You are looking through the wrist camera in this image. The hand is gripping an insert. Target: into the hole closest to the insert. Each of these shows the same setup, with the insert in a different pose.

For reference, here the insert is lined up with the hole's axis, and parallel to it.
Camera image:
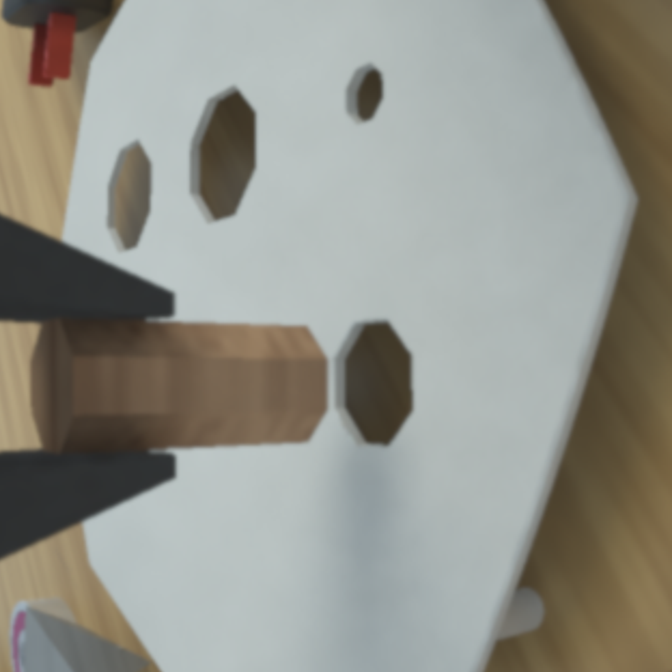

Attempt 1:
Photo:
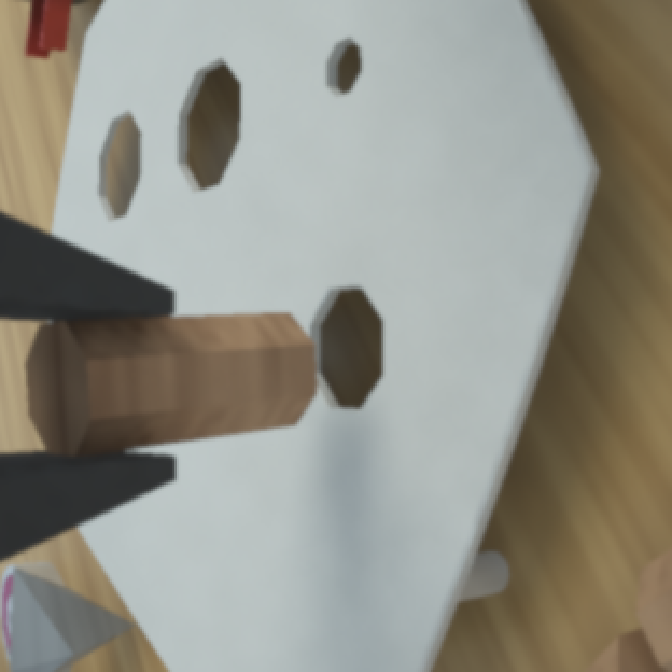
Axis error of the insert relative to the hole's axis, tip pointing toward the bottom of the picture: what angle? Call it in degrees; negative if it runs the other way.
-4
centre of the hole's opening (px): (343, 348)

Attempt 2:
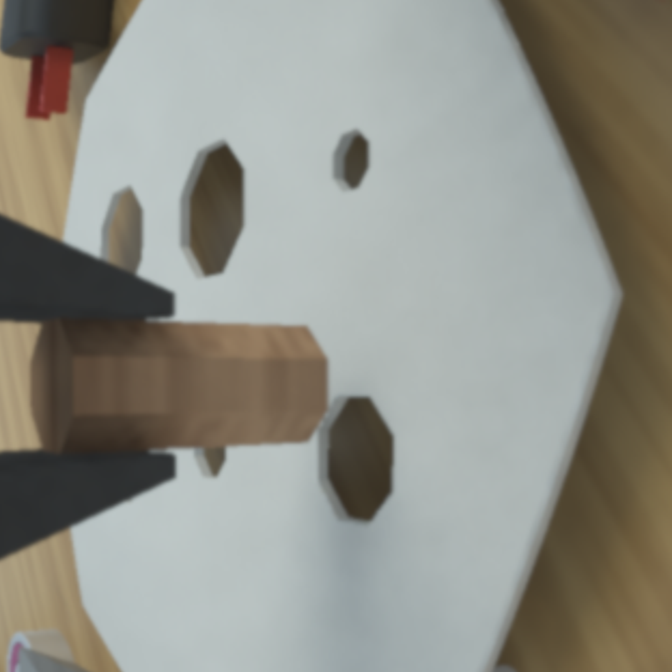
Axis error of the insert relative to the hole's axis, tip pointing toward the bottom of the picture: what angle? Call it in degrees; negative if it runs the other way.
-1
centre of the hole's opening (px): (352, 459)

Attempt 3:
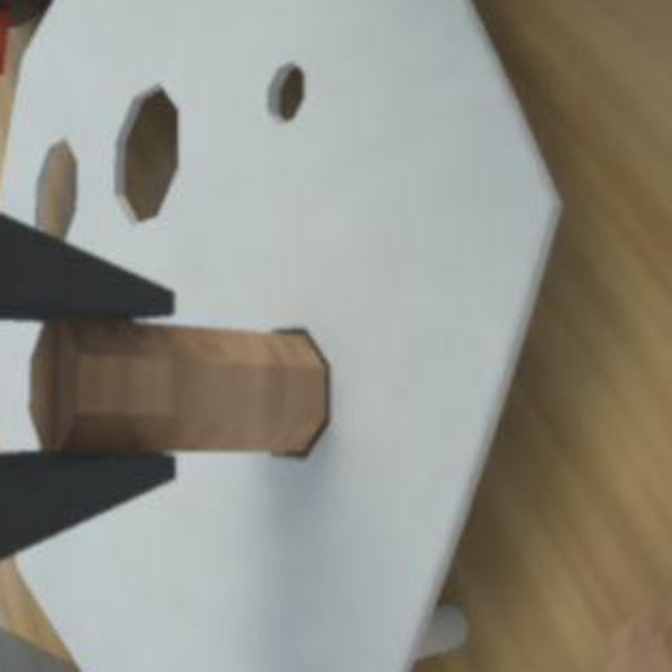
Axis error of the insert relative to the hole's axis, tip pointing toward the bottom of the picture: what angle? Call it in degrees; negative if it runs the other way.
+2
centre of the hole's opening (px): (288, 393)
